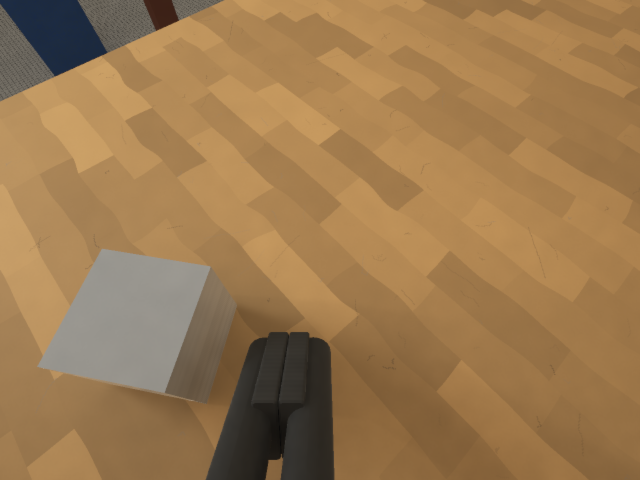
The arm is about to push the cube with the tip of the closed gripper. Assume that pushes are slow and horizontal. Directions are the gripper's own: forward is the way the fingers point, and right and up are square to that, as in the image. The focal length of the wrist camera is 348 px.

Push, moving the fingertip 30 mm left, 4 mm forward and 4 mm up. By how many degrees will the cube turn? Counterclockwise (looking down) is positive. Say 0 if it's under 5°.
0

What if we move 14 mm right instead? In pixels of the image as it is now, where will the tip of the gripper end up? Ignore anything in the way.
(334, 356)
